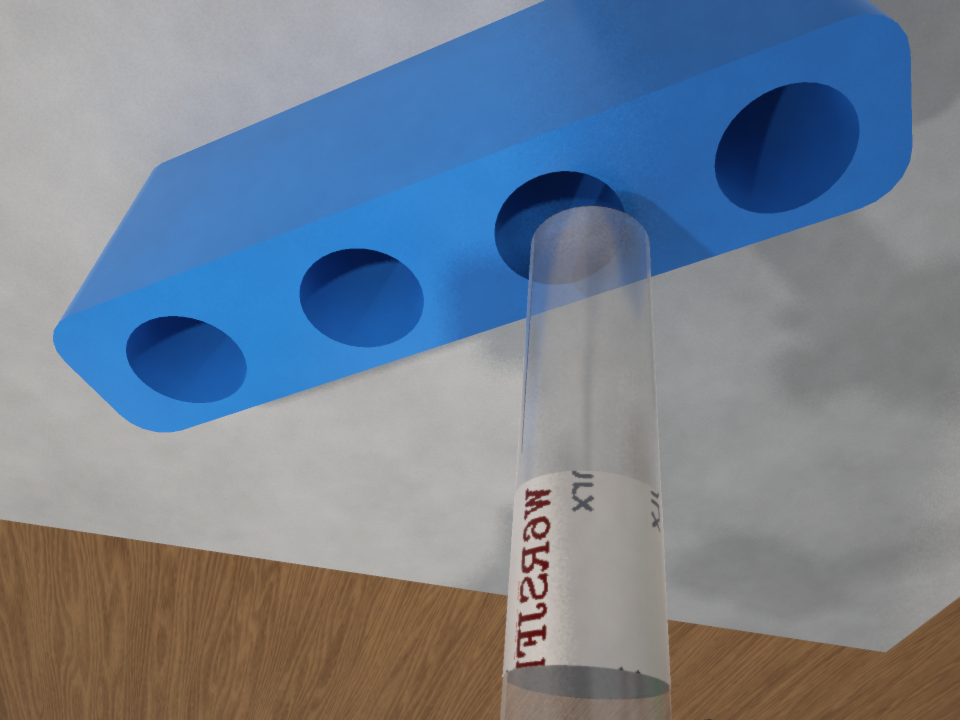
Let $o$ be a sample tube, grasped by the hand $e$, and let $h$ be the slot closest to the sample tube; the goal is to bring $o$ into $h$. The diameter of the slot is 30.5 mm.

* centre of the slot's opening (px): (560, 231)
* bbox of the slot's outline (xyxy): [494, 171, 625, 284]
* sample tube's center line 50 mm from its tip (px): (587, 441)
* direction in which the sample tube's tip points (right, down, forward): [0.09, -0.84, 0.54]
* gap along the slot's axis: 5 mm
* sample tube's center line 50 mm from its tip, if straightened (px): (627, 398)
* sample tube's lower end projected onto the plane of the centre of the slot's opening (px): (586, 232)
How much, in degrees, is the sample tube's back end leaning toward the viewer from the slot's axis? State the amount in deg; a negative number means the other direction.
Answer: -13.4
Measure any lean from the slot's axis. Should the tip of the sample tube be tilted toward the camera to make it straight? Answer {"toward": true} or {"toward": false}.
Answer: {"toward": false}
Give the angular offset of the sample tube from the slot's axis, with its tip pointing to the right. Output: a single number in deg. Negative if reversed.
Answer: +10.3
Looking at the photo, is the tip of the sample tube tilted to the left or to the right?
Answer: To the right.
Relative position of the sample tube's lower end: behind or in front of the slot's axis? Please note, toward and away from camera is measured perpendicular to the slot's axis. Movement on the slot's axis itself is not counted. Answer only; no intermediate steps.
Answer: behind
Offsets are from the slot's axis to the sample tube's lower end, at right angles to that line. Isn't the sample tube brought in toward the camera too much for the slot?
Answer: No
